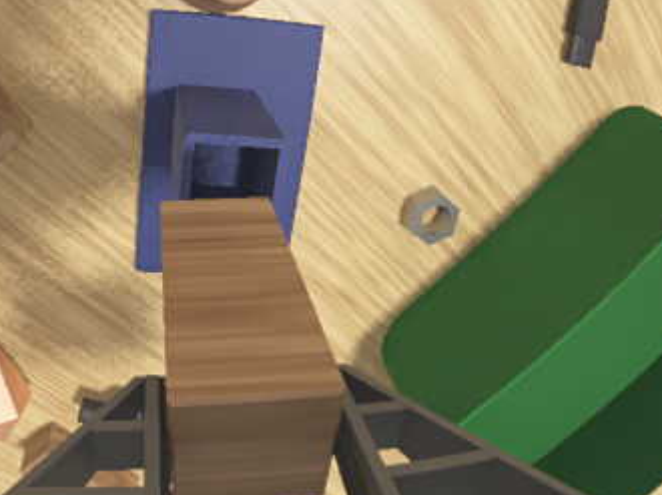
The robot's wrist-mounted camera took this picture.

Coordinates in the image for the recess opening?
[233, 185]

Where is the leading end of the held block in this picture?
[214, 245]

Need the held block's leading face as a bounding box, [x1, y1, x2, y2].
[163, 198, 264, 289]

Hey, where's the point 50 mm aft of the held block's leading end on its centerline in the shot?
[246, 418]

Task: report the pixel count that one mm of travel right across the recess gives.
3.8

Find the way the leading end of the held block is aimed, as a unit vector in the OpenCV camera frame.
[-0.04, -0.44, 0.90]

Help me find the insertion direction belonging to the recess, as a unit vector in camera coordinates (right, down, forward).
[-0.04, -0.44, 0.90]

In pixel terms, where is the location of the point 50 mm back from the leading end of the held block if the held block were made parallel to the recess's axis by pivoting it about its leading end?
[247, 418]

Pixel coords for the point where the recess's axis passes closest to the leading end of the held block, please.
[254, 254]

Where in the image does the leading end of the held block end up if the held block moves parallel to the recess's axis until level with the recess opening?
[201, 177]

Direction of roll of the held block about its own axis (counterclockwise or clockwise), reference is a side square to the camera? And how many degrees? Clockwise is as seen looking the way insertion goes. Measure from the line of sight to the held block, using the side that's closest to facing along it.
clockwise, 9.7 degrees

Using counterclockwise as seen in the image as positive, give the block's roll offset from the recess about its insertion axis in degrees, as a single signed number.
6.1

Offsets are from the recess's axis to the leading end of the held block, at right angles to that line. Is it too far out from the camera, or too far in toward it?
Too far in toward the camera, 4.5 mm.

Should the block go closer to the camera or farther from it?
Farther
